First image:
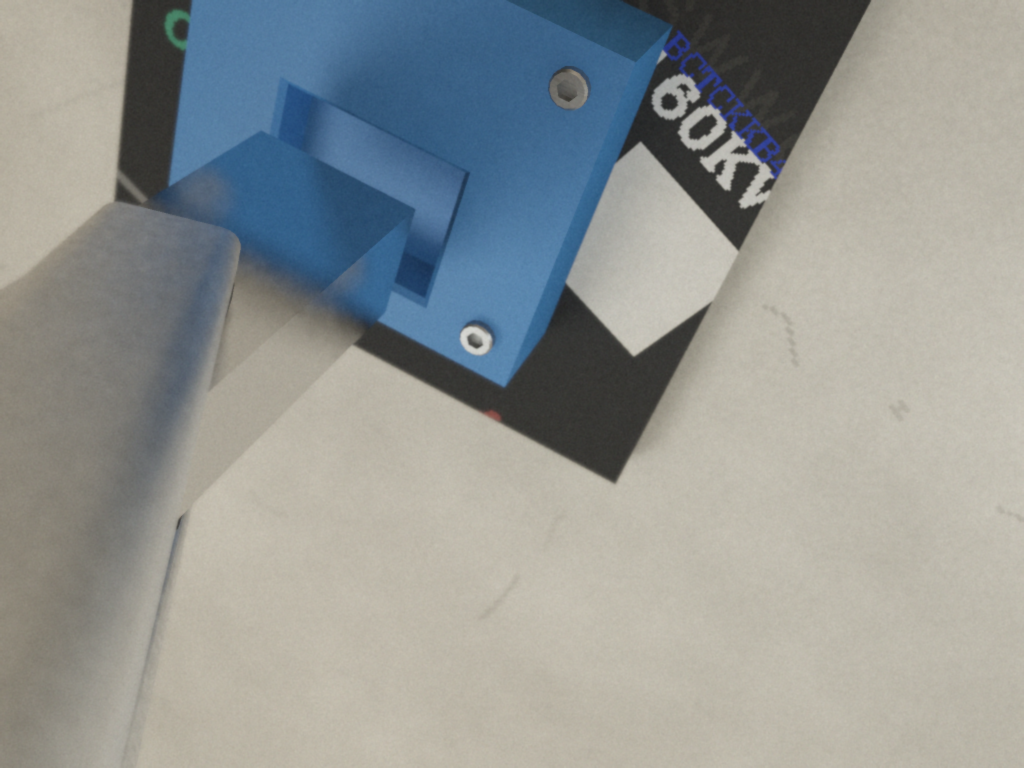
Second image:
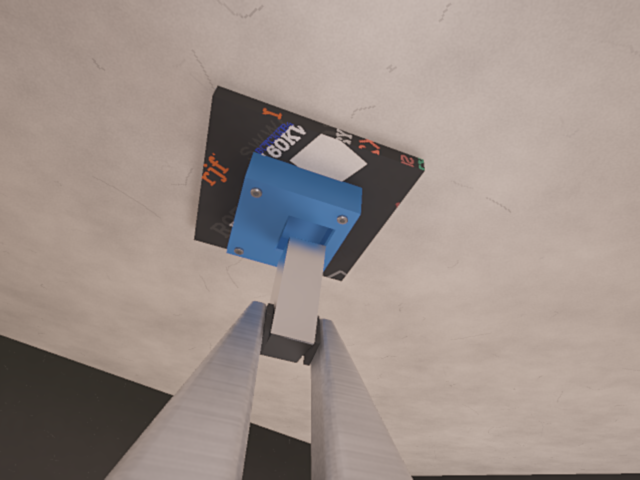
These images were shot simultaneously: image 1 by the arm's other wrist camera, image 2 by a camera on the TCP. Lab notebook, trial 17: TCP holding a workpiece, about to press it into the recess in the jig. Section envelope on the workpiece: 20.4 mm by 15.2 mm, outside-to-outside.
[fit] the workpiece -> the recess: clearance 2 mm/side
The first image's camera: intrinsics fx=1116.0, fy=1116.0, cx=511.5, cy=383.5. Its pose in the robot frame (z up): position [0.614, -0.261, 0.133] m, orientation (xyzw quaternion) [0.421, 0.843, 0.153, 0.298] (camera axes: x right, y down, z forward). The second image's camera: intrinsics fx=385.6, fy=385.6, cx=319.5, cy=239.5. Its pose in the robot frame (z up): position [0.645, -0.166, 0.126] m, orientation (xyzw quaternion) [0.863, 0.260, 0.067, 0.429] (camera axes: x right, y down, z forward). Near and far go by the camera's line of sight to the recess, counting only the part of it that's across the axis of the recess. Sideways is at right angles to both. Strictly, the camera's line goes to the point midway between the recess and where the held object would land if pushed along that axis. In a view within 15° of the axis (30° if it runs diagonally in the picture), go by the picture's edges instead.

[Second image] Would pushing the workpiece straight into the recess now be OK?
Yes. It's lined up and straight, so guide it straight in.
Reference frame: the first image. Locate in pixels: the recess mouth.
(355, 196)
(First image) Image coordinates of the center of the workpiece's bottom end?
(326, 222)
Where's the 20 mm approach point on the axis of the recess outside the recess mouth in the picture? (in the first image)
(267, 265)
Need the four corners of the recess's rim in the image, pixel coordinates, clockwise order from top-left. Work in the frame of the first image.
(284, 85), (462, 175), (422, 301), (259, 216)
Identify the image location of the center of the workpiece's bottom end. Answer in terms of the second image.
(301, 254)
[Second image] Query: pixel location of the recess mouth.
(303, 240)
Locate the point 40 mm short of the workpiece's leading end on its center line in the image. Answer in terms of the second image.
(286, 342)
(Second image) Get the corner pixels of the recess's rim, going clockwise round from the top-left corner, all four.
(289, 217), (333, 230), (315, 260), (275, 249)
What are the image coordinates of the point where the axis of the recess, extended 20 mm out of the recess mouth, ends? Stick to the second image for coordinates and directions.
(296, 278)
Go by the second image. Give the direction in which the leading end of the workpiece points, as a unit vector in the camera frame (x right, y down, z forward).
[0.10, -0.78, 0.62]
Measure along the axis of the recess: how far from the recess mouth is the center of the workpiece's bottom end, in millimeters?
8 mm
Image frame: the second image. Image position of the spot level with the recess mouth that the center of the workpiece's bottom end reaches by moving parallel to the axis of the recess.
(303, 240)
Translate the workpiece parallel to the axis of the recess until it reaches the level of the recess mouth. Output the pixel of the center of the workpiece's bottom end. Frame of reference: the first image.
(357, 197)
